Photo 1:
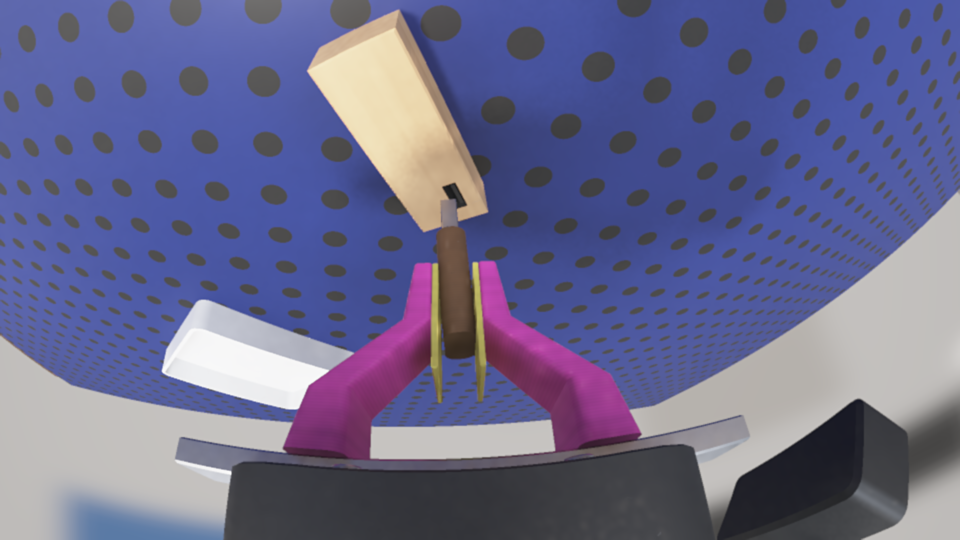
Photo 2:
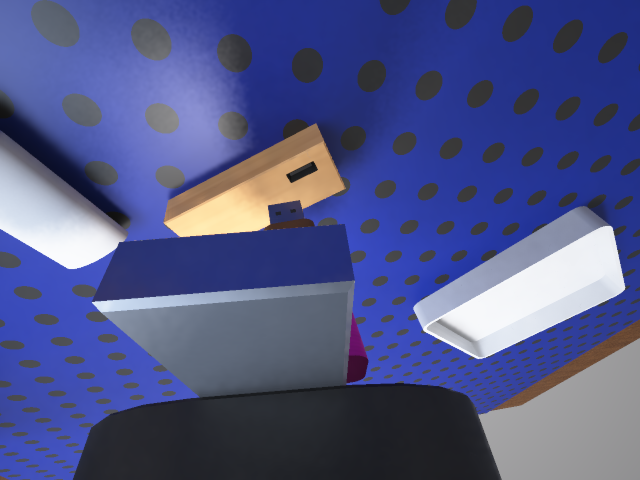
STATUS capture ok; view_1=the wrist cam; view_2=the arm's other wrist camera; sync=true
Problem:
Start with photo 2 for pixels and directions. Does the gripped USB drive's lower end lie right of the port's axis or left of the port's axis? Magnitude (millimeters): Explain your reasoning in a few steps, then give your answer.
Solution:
Tip at [284, 207], port at [302, 172]
Gap along the axis ≈ 16.1 mm
Pushed straight in, it lands at [279, 182]
Its miss has a component of 24.2 px left
Scale that way ≈ 2.48 px/mm
Offset = 24.2 / 2.48 = 9.8 mm
=> Left, 9.8 mm

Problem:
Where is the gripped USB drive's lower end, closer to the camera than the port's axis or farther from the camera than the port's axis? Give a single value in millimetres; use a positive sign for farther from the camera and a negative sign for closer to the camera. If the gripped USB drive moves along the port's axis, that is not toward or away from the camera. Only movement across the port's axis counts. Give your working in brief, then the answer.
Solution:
Photo 2: tip at [284, 207], port at [302, 172]
Photo 1: tip at [448, 213], port at [455, 196]
Let g be the gap along the axis, d the offset away from photo 2's camera, and s the offset to the right in photo 2
s ≈ -9.8 mm
In photo 2 it looks 10.1 mm out along the axis: 0.56 g + 0.83 d + 0.06 s = 10.1
In photo 1 it looks 4.7 mm out along the axis: 0.71 g + 0.03 d + 0.7 s = 4.7
Solving: g = 16.2 mm, d = 1.9 mm
=> +1.9

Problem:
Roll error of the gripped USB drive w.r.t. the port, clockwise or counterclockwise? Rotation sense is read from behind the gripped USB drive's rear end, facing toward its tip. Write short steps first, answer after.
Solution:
Across its tip, its midline runs from [268, 209] to [300, 204]
Matched to the port, that would run from [270, 213] to [298, 200]
So it's rolled about 20° clockwise
=> Clockwise

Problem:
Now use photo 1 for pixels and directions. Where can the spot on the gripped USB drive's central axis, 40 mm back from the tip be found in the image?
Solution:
[459, 340]

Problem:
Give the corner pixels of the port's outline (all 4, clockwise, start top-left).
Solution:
[441, 186], [455, 182], [467, 205], [454, 209]

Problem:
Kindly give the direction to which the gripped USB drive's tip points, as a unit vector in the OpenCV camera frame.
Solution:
[-0.11, -0.83, 0.55]

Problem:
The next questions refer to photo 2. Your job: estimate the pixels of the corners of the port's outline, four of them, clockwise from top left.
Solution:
[285, 174], [313, 160], [318, 170], [291, 183]

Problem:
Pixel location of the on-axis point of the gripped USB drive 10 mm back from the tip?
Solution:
[288, 224]

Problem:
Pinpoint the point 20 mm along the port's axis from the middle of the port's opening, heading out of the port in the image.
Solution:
[311, 203]

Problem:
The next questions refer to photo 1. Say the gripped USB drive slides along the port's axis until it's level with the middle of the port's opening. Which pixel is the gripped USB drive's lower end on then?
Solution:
[445, 176]
